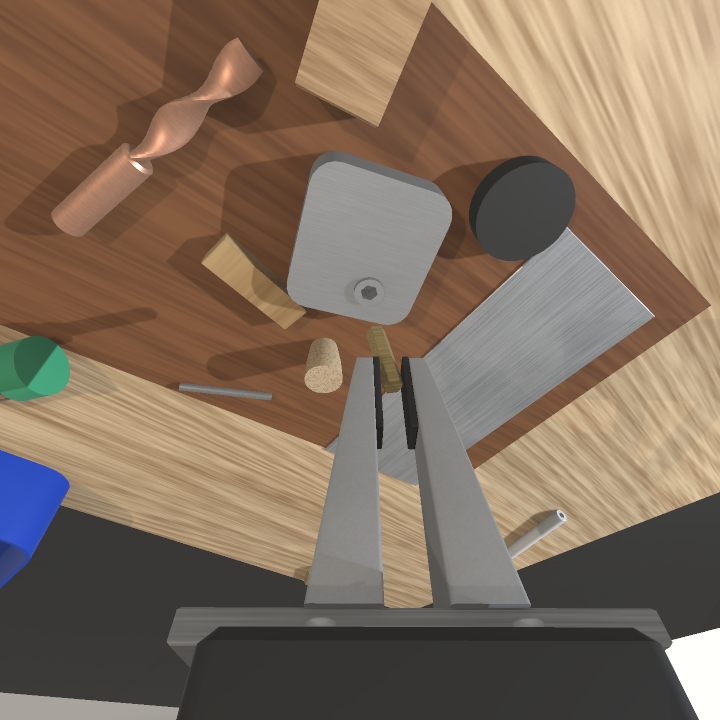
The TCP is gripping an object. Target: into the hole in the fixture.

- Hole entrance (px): (369, 292)
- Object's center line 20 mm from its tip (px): (386, 365)
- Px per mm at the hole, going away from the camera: 1.9
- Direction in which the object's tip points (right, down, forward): [-0.17, -0.66, 0.73]
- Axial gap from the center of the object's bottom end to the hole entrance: 29.8 mm
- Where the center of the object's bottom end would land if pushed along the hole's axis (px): (369, 292)

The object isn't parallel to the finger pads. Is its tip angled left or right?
Left

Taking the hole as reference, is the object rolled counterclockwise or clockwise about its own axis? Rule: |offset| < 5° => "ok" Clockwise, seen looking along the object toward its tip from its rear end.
Counterclockwise

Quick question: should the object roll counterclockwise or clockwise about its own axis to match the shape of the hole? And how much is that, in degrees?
17° clockwise

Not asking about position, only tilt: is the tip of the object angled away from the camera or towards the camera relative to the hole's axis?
Towards

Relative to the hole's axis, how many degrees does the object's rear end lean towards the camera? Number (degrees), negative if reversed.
-3

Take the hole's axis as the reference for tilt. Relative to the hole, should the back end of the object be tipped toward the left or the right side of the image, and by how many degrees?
Toward the left side, 6 degrees
